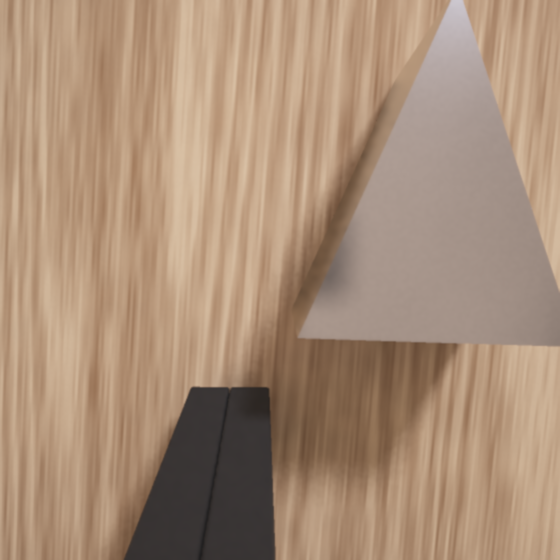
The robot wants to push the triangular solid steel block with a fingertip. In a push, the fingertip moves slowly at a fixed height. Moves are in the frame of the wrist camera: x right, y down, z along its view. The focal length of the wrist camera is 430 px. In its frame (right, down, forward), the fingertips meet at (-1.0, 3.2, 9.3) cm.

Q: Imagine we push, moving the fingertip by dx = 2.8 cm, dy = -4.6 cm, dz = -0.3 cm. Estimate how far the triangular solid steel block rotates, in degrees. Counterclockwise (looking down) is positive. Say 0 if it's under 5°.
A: -48
